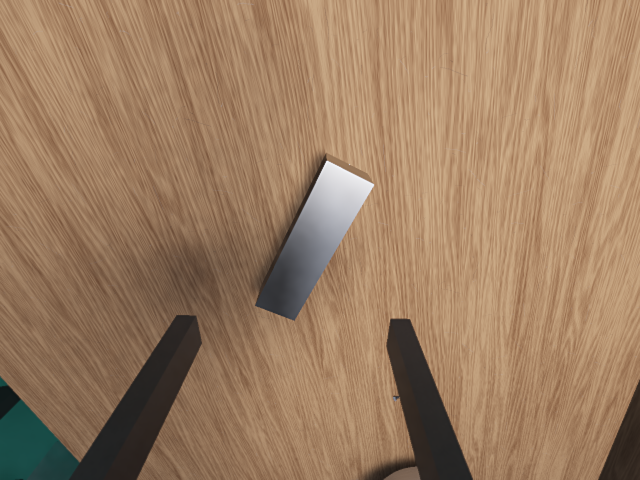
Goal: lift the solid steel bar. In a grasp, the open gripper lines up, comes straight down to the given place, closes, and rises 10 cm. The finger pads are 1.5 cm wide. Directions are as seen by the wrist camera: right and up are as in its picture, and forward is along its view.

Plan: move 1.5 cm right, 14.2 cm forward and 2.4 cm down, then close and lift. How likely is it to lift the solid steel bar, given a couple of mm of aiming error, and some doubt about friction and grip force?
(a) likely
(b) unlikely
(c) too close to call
b
